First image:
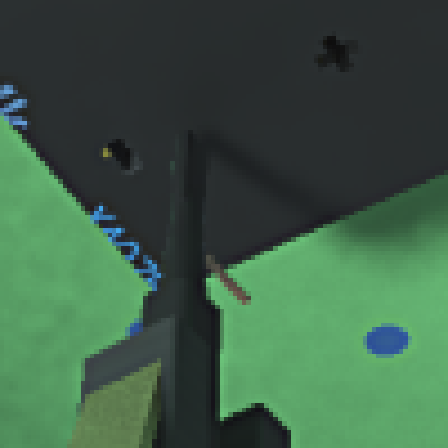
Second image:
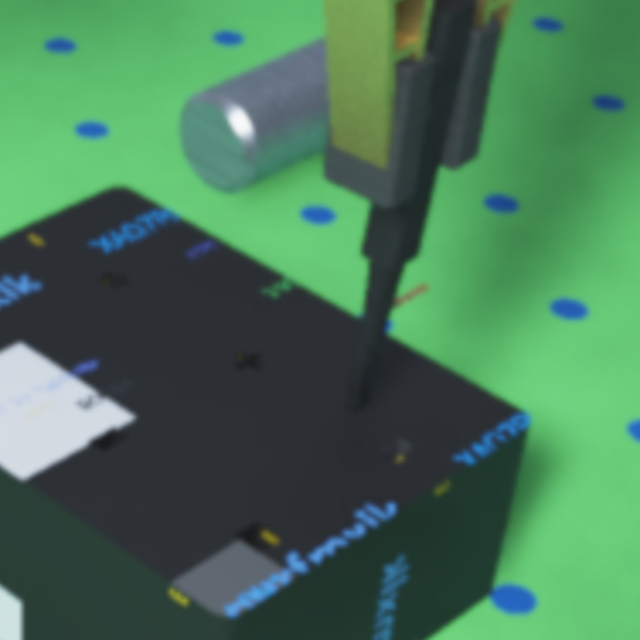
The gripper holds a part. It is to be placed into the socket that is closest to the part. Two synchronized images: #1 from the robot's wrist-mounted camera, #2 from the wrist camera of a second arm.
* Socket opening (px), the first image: [123, 156]
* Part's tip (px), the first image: [191, 144]
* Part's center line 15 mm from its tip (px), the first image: [186, 231]
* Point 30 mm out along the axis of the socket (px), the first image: [108, 327]
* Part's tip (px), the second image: [356, 405]
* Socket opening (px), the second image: [396, 450]
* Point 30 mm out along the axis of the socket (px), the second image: [425, 277]
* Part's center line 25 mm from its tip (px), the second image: [387, 263]
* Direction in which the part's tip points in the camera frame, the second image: [-0.12, 0.75, 0.65]
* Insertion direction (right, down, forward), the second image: [-0.06, 0.75, 0.66]
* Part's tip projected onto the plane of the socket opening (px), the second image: [354, 419]
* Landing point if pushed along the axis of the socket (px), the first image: [192, 131]
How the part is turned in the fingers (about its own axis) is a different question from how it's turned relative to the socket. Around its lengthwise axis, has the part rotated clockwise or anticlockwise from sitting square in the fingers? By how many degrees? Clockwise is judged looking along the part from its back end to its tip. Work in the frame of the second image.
Unclear from this view: probably between 9.0° clockwise and 19.0° anticlockwise. I'd look again from closer, or from another side.
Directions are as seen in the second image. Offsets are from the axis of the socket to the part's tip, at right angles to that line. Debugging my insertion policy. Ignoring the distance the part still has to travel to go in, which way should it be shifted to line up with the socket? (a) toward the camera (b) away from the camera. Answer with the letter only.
a
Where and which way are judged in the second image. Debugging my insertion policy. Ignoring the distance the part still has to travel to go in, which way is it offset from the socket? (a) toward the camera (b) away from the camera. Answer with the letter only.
b
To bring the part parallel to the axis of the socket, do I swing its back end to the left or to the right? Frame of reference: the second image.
Left
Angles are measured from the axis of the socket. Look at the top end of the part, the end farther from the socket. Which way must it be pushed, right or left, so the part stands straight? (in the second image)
Left
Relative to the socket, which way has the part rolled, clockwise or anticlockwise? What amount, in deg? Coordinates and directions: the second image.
Can't tell exactly from this view: somewhere between 1.0° clockwise and 28.0° anticlockwise. I'd look again from closer, or from another side.
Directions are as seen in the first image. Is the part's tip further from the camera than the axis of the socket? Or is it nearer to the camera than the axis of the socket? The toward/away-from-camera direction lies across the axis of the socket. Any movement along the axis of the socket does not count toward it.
Nearer
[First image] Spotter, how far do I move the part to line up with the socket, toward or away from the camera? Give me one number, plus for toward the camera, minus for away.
-4.5 mm
